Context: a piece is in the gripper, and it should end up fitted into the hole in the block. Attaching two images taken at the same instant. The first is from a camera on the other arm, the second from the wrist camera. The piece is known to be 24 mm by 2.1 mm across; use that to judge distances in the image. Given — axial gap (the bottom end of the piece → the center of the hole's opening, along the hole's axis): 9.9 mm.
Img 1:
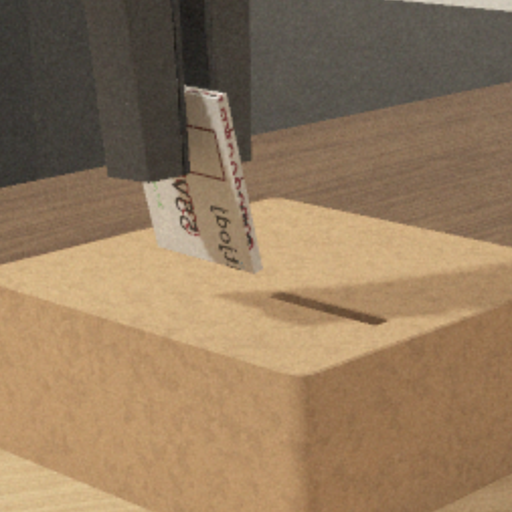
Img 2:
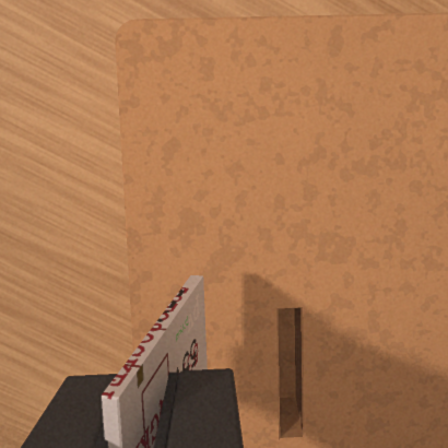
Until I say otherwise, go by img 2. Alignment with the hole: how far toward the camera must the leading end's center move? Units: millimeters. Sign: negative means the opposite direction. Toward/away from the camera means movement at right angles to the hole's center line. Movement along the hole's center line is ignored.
-13.0
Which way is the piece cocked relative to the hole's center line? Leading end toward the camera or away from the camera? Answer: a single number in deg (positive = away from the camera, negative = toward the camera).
-1
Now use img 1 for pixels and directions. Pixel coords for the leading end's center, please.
(209, 258)
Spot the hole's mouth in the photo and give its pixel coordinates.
(327, 307)
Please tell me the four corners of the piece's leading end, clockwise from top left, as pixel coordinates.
(158, 247), (166, 242), (263, 269), (254, 275)
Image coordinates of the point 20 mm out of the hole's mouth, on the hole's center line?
(326, 196)
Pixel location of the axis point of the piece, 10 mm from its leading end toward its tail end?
(197, 206)
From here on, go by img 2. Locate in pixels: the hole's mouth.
(290, 374)
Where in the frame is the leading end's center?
(200, 343)
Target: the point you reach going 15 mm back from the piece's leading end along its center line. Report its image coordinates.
(168, 399)
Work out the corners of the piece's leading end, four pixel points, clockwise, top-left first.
(191, 274), (203, 275), (209, 408), (197, 407)
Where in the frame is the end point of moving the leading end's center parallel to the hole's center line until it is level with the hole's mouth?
(203, 314)
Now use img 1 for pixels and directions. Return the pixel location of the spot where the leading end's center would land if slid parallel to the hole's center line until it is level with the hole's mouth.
(211, 313)
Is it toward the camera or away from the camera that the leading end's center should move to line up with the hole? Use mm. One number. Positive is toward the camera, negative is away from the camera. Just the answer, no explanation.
-2.0
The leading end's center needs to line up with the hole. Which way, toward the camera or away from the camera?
Away
